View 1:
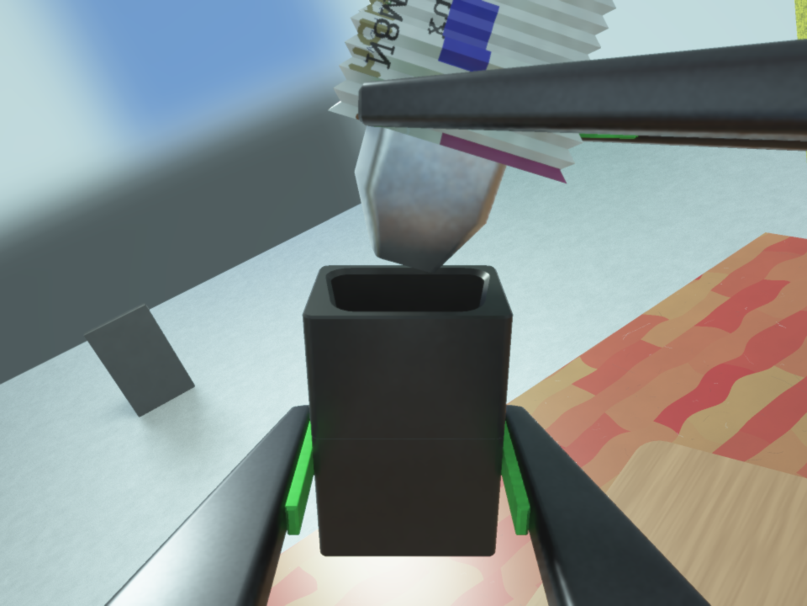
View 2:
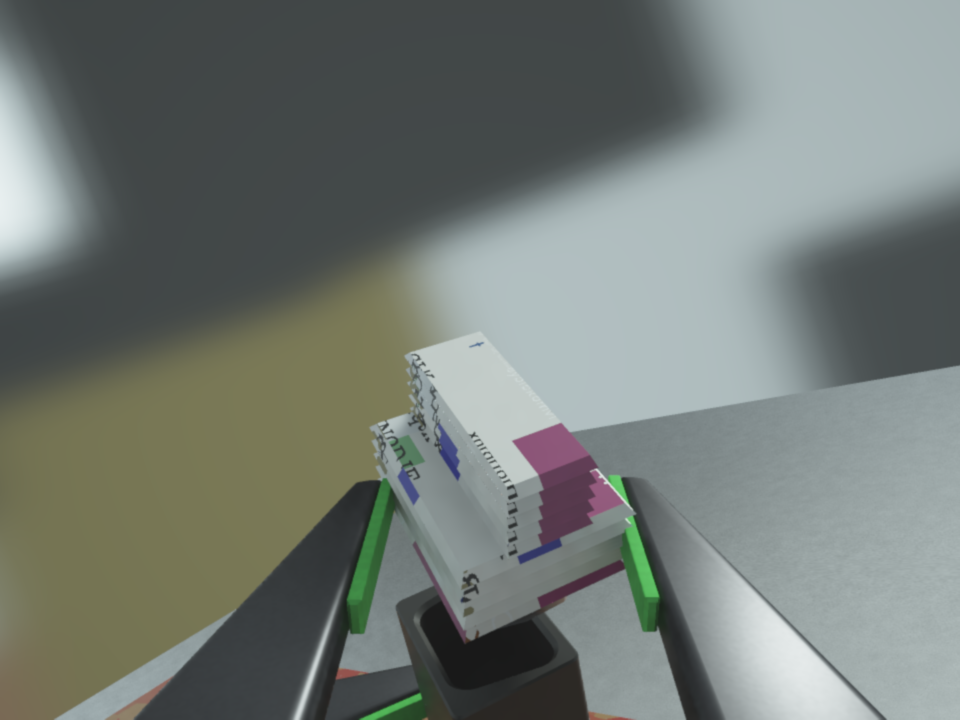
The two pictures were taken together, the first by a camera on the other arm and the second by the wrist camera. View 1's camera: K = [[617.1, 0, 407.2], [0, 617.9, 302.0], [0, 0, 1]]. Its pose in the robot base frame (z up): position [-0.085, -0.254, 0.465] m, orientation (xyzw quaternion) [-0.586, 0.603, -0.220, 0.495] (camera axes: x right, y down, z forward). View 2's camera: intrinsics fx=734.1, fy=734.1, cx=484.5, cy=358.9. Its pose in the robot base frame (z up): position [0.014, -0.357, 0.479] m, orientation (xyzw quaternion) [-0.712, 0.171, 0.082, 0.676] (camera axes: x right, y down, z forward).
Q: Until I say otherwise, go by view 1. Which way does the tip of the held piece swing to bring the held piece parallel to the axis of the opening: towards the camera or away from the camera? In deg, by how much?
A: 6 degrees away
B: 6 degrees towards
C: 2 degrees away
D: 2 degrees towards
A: C
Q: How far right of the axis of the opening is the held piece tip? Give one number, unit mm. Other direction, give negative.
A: 0
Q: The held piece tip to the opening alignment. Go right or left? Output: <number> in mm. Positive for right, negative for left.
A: 0
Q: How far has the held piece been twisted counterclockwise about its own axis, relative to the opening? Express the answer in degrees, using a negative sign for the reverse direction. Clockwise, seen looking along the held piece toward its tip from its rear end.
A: 1
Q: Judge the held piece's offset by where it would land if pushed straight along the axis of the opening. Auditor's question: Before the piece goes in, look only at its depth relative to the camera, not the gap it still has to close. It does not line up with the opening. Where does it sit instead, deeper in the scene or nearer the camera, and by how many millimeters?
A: Deeper in the scene, 5 mm
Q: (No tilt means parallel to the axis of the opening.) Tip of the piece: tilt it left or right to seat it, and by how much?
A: Right by 17°
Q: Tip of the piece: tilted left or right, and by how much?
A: Left by 17°
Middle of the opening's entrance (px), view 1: (407, 287)
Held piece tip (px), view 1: (405, 258)
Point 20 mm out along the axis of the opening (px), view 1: (407, 176)
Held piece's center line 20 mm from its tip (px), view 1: (438, 151)
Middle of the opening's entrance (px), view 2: (479, 627)
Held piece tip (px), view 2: (496, 599)
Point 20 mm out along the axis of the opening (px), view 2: (459, 541)
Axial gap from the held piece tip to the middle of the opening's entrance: 4 mm
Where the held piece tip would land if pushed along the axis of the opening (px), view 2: (500, 615)
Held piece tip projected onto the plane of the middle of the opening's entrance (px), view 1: (405, 278)
